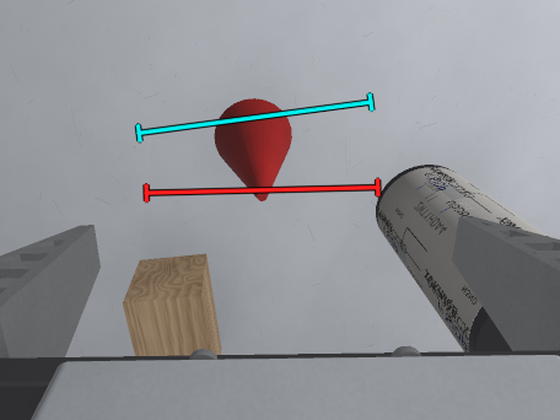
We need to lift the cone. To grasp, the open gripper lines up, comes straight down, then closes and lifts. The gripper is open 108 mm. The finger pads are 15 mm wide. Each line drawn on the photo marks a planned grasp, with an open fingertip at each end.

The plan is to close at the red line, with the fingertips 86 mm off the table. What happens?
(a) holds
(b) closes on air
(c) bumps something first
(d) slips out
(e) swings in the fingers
a
